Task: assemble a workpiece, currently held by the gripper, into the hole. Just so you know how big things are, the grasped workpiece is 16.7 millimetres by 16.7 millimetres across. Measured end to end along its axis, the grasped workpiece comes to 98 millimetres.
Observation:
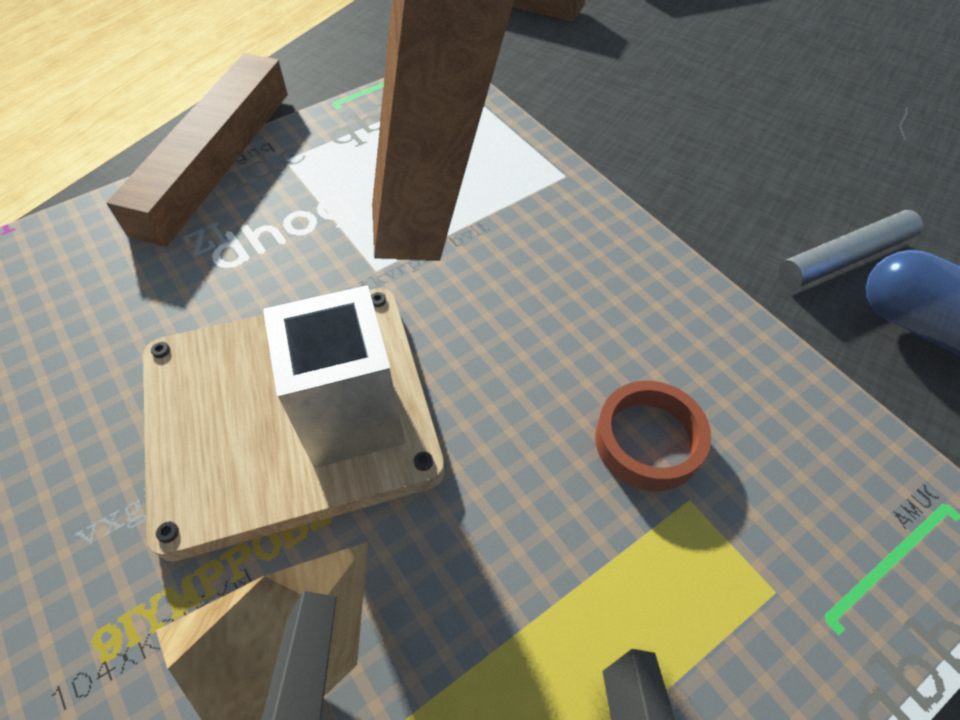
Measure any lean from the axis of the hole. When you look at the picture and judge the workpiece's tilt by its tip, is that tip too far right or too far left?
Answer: The tip is too far left.
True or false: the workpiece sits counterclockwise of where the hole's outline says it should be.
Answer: False.
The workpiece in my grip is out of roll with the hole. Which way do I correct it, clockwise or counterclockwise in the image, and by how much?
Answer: Counterclockwise, by 10°.
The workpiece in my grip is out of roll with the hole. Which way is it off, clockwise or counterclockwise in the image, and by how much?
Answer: Clockwise, by 10°.
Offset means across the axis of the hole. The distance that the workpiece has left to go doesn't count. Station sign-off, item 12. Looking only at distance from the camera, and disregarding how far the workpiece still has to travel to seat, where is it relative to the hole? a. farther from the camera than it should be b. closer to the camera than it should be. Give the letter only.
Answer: a
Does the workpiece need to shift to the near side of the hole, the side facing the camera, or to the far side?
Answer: near
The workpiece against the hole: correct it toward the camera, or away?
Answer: toward the camera
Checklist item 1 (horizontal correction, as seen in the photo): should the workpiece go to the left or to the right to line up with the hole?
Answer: Left
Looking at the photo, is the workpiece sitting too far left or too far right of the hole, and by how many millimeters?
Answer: Too far right, 25 mm
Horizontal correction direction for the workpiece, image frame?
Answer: left
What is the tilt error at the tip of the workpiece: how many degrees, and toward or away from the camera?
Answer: 11° away from the camera
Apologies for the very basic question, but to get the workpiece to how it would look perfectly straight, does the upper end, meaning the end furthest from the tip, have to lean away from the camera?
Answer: Yes
